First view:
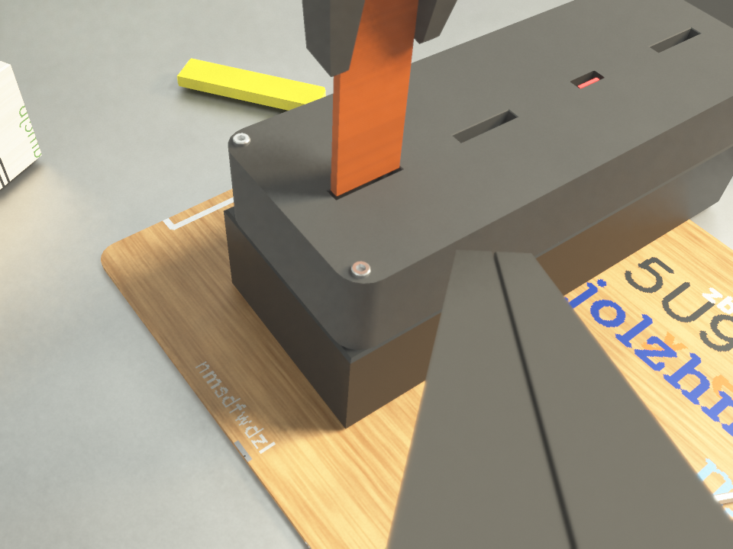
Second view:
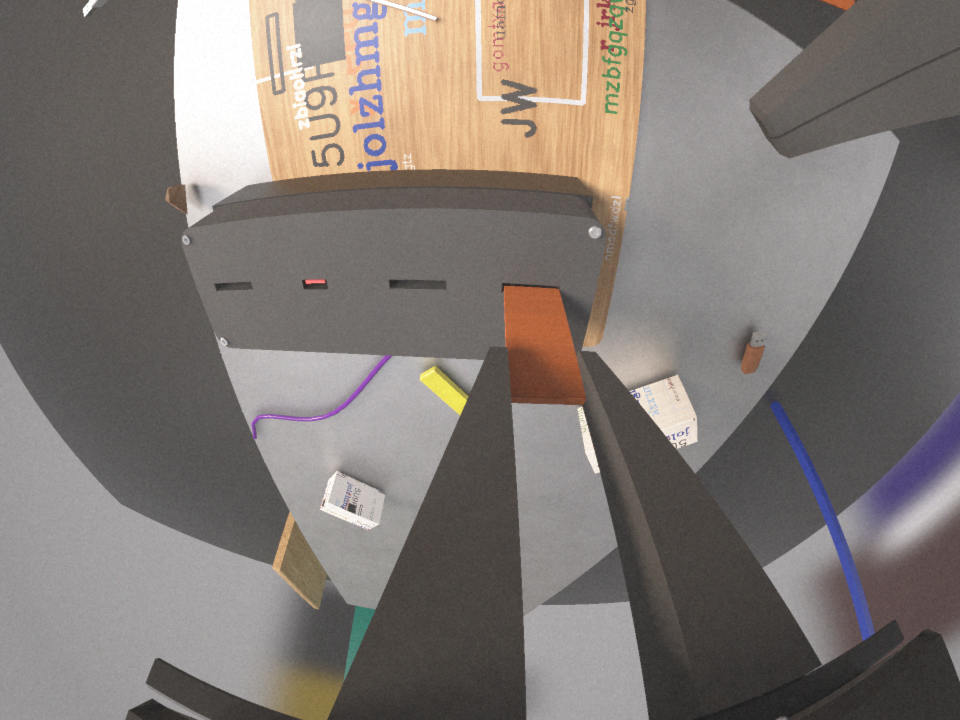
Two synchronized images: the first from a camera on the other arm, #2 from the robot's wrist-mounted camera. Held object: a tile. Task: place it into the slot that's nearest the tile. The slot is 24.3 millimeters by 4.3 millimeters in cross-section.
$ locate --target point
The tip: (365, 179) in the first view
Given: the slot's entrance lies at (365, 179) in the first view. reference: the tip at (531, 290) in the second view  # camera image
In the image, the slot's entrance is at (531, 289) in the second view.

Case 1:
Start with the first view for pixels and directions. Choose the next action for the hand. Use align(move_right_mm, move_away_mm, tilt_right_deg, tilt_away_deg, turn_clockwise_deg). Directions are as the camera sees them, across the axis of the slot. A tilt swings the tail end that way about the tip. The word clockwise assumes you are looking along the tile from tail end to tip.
align(0.1, 0.0, 0, 0, 0)
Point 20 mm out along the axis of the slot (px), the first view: (369, 126)
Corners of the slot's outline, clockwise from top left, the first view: (327, 190), (393, 161), (402, 169), (336, 199)
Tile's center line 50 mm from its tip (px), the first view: (376, 28)
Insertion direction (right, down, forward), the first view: [-0.05, 0.65, 0.76]
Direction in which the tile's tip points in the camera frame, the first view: [-0.05, 0.65, 0.76]
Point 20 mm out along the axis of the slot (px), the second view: (535, 316)
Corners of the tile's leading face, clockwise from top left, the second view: (504, 285), (558, 288), (557, 294), (503, 291)
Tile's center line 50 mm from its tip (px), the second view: (543, 371)
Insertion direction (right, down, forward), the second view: [0.04, -0.65, 0.76]
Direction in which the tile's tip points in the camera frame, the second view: [0.03, -0.65, 0.76]
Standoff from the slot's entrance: 0 mm
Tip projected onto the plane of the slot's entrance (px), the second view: (531, 289)
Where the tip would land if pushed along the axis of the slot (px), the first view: (365, 179)
